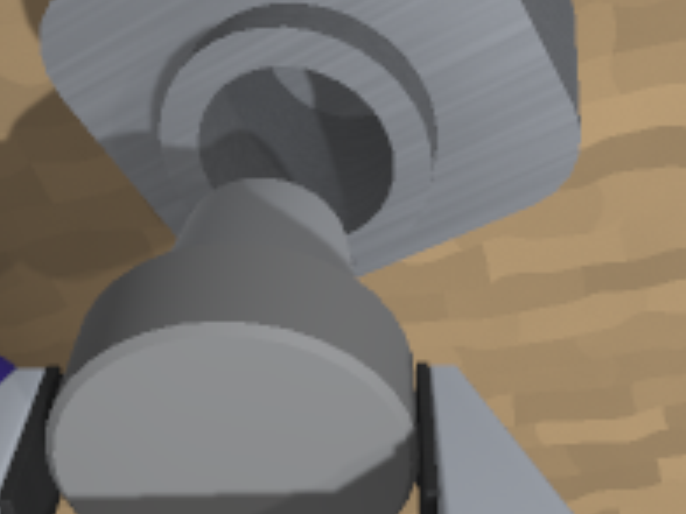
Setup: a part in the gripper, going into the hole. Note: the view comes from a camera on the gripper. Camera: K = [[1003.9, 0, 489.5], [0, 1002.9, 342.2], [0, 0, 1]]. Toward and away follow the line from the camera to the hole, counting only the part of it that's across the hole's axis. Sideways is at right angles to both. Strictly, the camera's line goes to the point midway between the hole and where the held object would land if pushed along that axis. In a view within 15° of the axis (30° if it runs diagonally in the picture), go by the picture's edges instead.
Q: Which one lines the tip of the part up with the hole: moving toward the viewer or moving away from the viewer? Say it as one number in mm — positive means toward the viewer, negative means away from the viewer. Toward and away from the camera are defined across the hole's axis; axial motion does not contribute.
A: 8

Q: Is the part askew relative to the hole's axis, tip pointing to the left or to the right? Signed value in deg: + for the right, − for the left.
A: -8

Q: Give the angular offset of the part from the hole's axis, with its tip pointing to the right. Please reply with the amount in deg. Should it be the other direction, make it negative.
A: -8
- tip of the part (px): [266, 247]
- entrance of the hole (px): [296, 159]
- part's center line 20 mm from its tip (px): [254, 337]
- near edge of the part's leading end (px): [291, 183]
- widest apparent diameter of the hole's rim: 202 px
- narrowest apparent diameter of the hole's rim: 167 px
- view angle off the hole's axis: 32°
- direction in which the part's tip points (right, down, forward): [-0.10, -0.63, 0.77]
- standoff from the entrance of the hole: 12 mm
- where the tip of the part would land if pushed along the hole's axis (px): [284, 203]
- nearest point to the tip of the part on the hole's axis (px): [279, 202]
